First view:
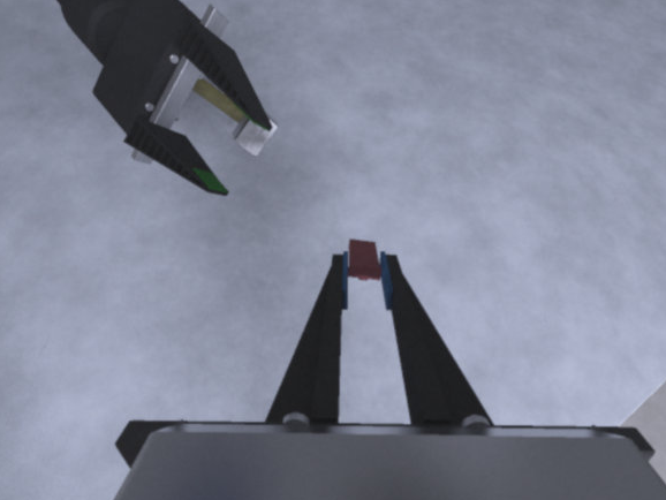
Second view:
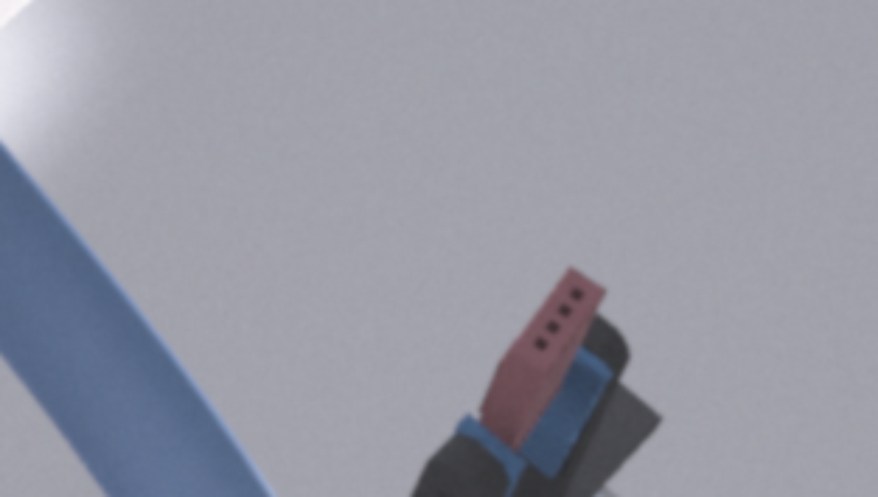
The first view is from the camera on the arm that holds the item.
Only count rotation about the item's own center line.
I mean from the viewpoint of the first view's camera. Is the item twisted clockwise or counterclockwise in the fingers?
clockwise

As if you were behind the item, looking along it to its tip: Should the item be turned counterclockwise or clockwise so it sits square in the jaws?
counterclockwise

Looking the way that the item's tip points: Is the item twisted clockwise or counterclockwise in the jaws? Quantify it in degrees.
clockwise, 8 degrees
